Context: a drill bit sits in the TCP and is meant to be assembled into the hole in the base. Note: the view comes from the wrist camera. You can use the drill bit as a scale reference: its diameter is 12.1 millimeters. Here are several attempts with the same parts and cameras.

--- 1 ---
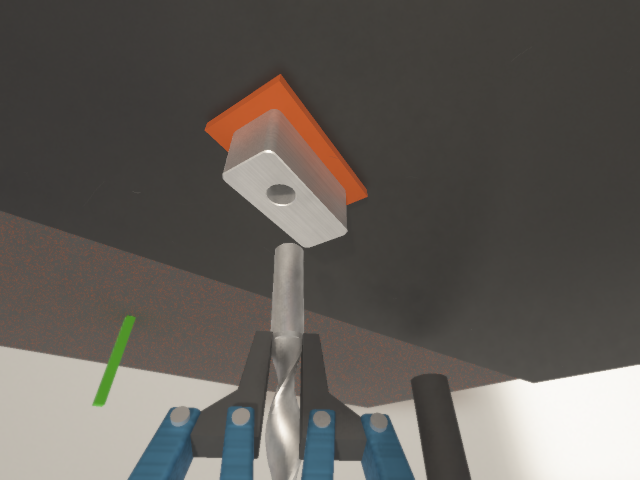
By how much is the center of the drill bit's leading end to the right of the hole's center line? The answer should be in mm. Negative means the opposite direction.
6
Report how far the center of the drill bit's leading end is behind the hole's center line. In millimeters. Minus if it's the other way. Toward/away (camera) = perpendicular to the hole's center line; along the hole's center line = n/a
13
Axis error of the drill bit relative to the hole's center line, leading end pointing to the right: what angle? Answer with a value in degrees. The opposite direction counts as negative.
-3
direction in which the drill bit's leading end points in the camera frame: [-0.04, -0.80, 0.60]

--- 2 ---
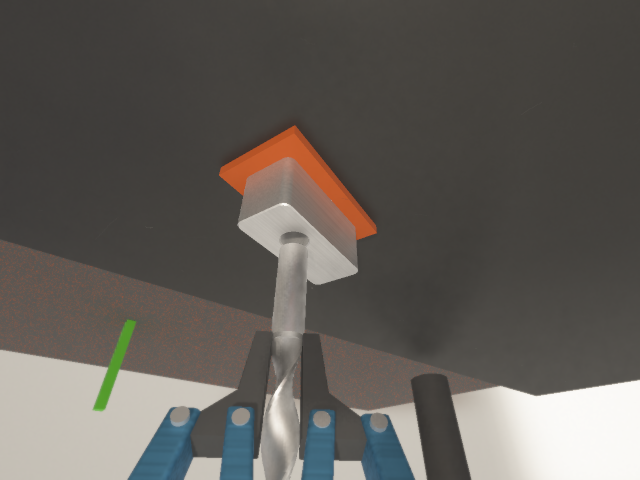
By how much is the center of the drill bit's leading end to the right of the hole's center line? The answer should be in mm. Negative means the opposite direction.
0
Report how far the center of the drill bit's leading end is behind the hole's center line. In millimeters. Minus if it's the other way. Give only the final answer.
0
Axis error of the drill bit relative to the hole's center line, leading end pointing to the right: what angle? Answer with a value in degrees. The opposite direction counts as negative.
0
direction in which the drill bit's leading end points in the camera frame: [0.01, -0.81, 0.59]

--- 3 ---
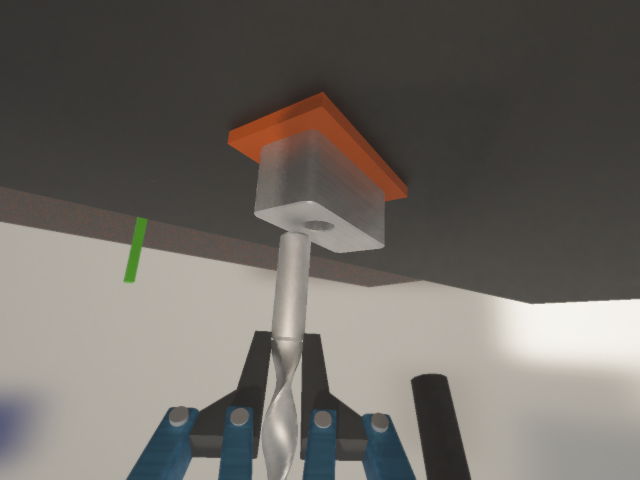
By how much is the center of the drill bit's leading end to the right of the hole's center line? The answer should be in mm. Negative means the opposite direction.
-8
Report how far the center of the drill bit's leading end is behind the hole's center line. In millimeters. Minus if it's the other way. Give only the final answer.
4
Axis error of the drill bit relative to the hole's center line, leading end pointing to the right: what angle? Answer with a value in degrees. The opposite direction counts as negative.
1
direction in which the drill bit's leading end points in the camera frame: [0.06, -0.95, 0.30]

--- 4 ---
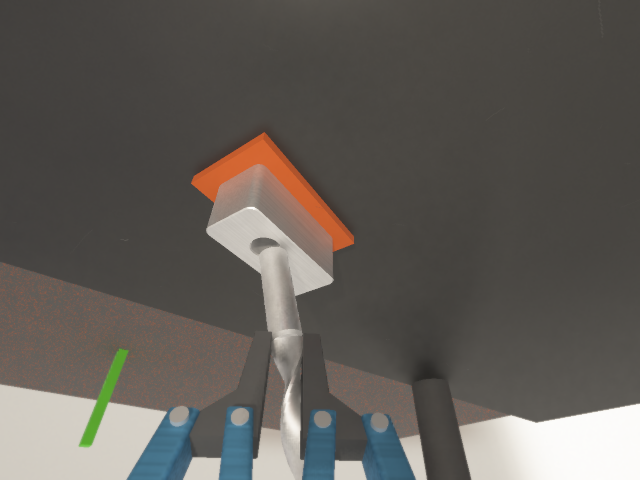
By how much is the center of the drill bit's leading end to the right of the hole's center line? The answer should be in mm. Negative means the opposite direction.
3
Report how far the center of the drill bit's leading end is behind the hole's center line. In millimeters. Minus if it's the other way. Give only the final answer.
2
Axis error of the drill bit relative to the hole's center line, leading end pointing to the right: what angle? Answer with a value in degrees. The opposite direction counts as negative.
-12
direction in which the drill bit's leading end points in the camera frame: [-0.21, -0.75, 0.62]

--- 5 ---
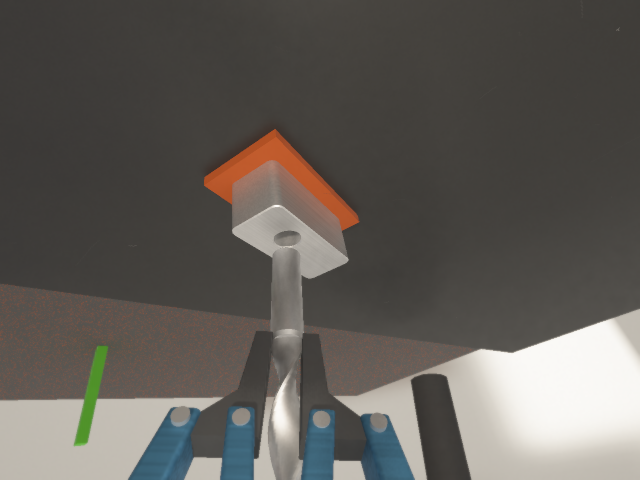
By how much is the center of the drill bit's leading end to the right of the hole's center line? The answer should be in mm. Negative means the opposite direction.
-1
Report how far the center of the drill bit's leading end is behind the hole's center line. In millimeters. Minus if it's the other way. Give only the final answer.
-1
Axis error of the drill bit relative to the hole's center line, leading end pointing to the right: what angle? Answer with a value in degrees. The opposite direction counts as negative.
4
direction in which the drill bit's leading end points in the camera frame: [-0.07, -0.75, 0.66]

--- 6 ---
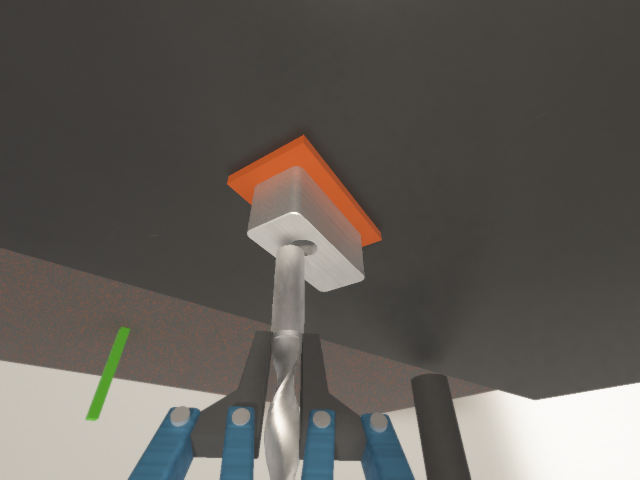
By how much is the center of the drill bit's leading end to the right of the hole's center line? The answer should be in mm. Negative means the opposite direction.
-5
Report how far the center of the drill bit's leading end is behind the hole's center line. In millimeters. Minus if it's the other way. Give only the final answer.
0
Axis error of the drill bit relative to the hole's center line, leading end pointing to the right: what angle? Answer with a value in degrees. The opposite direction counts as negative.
-1
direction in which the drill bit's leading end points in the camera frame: [-0.03, -0.78, 0.63]

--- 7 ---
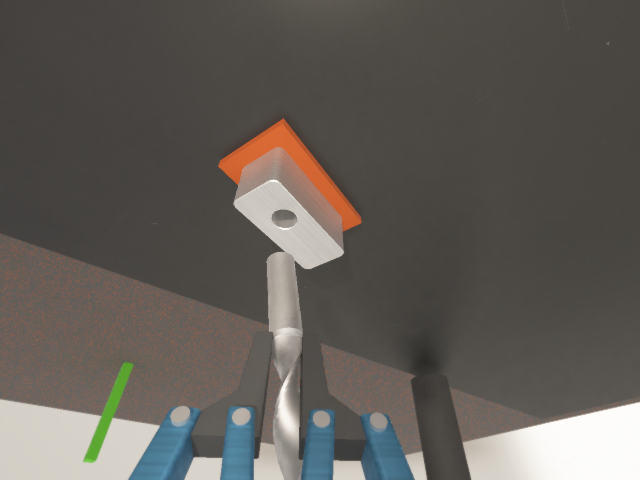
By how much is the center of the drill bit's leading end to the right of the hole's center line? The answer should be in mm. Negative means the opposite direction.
0
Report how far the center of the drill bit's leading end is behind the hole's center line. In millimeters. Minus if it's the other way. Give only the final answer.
2
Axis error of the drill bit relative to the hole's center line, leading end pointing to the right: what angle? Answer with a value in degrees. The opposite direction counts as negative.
-8
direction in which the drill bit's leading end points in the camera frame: [-0.14, -0.69, 0.71]

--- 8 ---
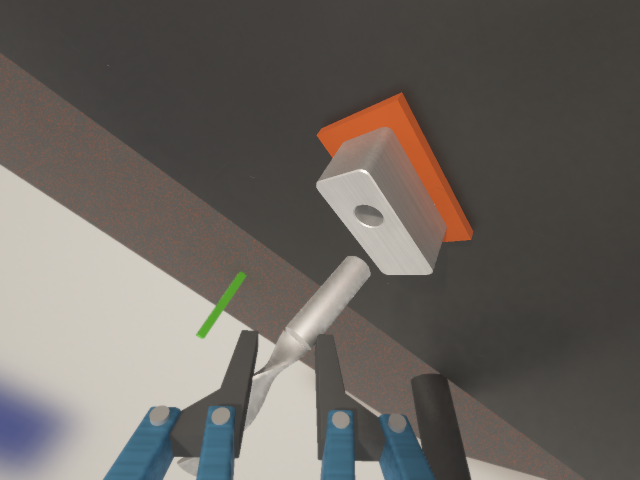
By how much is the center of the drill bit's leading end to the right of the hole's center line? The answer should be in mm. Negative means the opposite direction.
5
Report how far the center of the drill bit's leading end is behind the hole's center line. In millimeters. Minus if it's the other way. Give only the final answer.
11
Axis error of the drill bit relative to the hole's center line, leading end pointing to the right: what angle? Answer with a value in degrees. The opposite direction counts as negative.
13
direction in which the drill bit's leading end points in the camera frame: [0.63, -0.66, 0.42]
